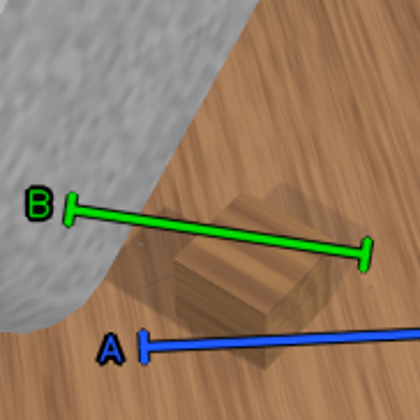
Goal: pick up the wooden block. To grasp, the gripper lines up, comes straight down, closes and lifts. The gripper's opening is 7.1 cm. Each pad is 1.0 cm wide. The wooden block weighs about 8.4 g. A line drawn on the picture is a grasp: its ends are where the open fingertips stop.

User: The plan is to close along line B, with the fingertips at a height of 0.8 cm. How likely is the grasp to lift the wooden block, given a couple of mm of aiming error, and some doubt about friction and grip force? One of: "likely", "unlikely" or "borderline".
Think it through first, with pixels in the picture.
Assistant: Open fingertips: (70, 209) and (365, 254)
Way in: clear.
The fingers overlap it by 1.3 cm from their tips.
They only catch its edge, so the first finger pushes it aside.
Answer: unlikely
